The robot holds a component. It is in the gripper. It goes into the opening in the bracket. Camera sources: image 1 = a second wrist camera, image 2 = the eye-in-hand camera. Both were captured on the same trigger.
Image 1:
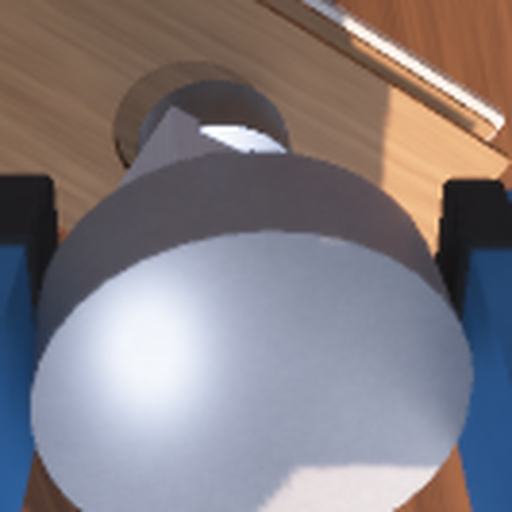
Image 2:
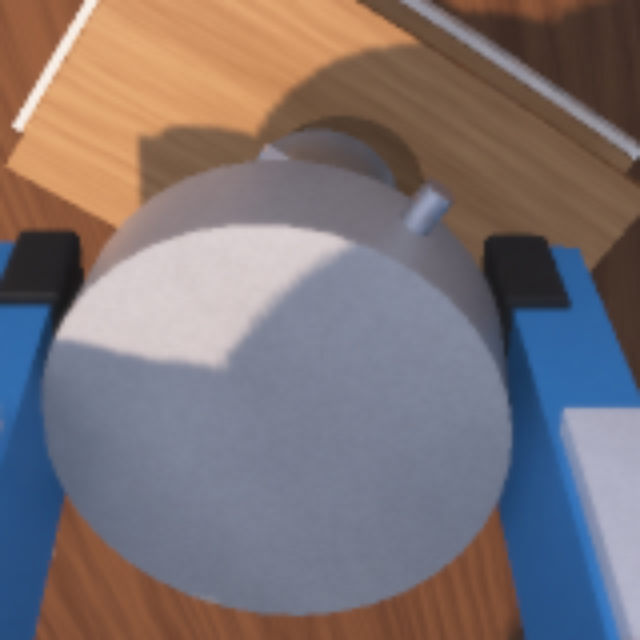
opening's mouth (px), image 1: (193,134)
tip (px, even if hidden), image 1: (212,143)
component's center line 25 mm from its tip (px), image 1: (226,234)
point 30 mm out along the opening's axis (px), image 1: (182,229)
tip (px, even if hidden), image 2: (320,200)
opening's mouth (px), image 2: (341,192)
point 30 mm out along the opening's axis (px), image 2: (349,300)
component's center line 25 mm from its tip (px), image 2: (304,278)
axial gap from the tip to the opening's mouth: 3.0 mm
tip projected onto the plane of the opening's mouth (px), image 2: (320,191)
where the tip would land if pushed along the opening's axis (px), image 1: (213,135)
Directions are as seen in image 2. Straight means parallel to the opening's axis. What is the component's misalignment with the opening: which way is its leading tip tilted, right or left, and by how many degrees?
Right, 6 degrees
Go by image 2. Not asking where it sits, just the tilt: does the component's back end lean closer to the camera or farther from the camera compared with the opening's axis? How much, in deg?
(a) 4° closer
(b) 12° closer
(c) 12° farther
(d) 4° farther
a
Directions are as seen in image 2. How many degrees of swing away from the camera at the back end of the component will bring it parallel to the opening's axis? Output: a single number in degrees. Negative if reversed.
4
